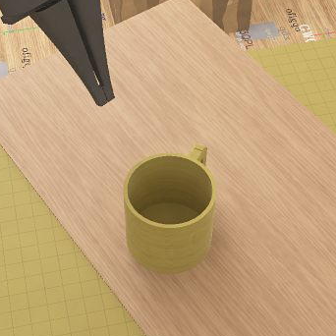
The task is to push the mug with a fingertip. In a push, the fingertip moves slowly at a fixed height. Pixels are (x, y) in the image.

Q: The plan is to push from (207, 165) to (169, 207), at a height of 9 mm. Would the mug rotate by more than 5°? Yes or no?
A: Yes
